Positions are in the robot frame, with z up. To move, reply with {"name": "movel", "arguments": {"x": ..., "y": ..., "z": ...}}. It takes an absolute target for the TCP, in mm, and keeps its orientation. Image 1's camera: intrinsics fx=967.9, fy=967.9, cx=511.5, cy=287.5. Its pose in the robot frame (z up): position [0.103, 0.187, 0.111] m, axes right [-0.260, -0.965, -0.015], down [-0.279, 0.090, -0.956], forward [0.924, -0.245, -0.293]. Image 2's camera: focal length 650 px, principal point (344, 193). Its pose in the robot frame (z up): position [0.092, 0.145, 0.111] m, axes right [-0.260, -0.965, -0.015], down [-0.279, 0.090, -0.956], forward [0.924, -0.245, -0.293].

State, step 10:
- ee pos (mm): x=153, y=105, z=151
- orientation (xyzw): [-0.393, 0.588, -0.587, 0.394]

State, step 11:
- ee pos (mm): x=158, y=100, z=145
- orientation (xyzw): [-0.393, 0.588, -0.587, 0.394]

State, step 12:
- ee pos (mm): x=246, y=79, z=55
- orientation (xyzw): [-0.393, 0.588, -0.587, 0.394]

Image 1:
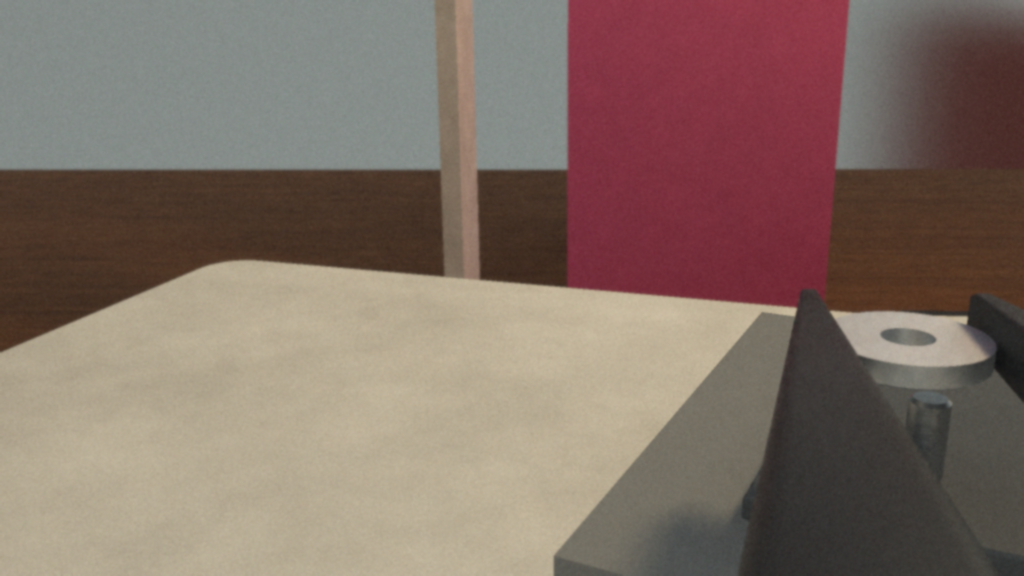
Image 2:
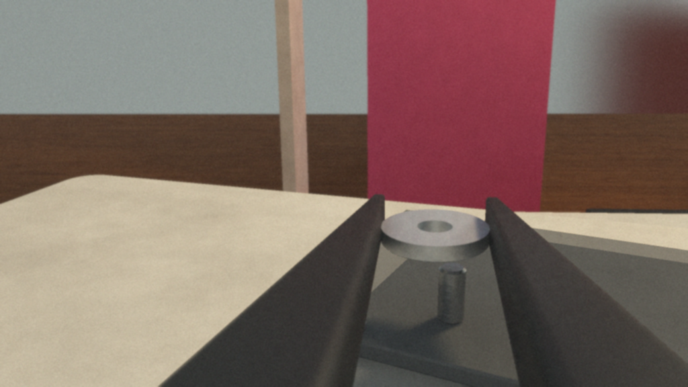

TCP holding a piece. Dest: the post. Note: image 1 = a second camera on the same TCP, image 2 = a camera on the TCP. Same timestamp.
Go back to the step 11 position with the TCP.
{"name": "movel", "arguments": {"x": 158, "y": 100, "z": 145}}
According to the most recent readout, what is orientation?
[-0.393, 0.588, -0.587, 0.394]
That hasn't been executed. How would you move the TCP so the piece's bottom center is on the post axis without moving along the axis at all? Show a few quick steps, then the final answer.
Now at x=246, y=79, z=55
Move by x=-2, y=-4, z=0
x: 246 - 2 = 244
y: 79 - 4 = 75
z: 55 + 0 = 55
Final answer: {"name": "movel", "arguments": {"x": 244, "y": 75, "z": 55}}
